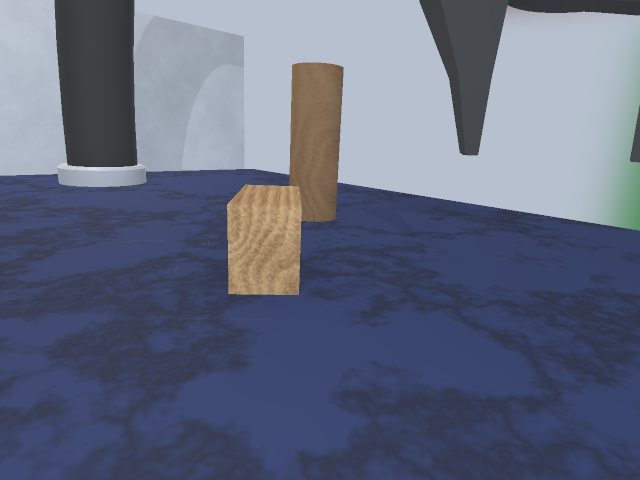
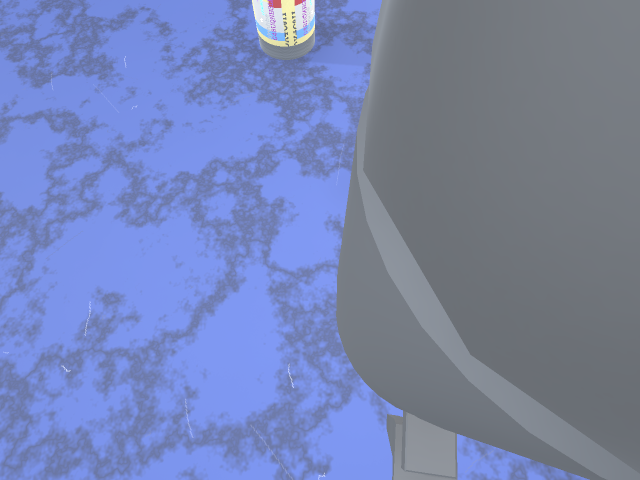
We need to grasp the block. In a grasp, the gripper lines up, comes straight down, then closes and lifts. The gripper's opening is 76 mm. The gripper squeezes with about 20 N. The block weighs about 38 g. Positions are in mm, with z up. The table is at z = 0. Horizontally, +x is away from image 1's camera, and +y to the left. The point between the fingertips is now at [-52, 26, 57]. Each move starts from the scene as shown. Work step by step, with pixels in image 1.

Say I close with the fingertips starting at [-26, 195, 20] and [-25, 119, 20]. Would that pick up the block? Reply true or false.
Open fingertips: [198, 214] and [341, 220]
Their height above the table: 20 mm
Way in: clear.
The fingers overlap it by 17 mm from their tips.
Width at the pads: 28 mm
Once gripped, the pads press on it head-on.
Weight: about 38 g
Center of mass: [268, 232], 28 mm horizontally from the middle of where it's gripped
The pads can hold that.
Answer: true

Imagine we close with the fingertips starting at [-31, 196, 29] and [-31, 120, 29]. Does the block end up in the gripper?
Open fingertips: [193, 198] and [341, 204]
Their height above the table: 29 mm
Way in: clear.
The fingers overlap it by 7 mm from their tips.
Width at the pads: 28 mm
Once gripped, the pads press on it about 5° from head-on.
Weight: about 38 g
Center of mass: [268, 232], 22 mm horizontally from the middle of where it's gripped
The pads can hold that.
Answer: Yes.

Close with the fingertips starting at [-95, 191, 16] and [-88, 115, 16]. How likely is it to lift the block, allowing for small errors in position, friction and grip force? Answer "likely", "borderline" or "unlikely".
Open fingertips: [153, 260] and [358, 263]
Their height above the table: 16 mm
Way in: clear.
Between the pads: nothing. They close 5 mm to the side of it.
Answer: unlikely

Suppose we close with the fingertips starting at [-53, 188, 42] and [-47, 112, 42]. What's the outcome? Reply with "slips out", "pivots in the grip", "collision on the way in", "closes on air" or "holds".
Open fingertips: [194, 178] and [361, 183]
Their height above the table: 42 mm
Way in: clear.
Between the pads: nothing. They close 6 mm short of it.
Answer: closes on air

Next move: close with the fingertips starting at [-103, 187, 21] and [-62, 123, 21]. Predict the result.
Open fingertips: [155, 255] and [337, 234]
Their height above the table: 21 mm
Way in: clear.
The fingers overlap it by 15 mm from their tips.
They meet a corner or a slope.
That's too steep for friction to hold.
Answer: It slips out as the fingers close.
